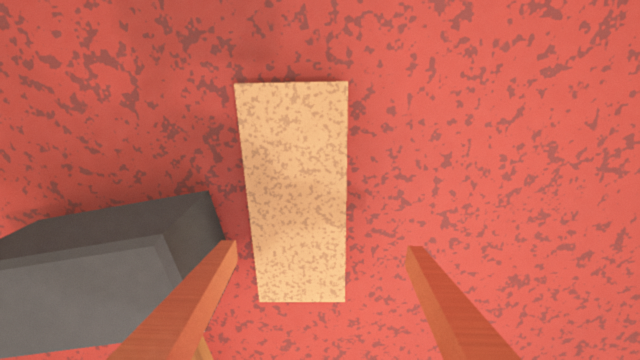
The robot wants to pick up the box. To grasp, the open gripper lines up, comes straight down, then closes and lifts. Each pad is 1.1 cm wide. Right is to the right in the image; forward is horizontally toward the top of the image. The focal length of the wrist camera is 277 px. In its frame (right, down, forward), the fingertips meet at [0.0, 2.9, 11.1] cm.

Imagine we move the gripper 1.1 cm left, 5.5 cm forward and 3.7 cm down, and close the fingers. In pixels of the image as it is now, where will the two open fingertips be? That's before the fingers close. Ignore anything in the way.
[225, 100] and [372, 104]

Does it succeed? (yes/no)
yes
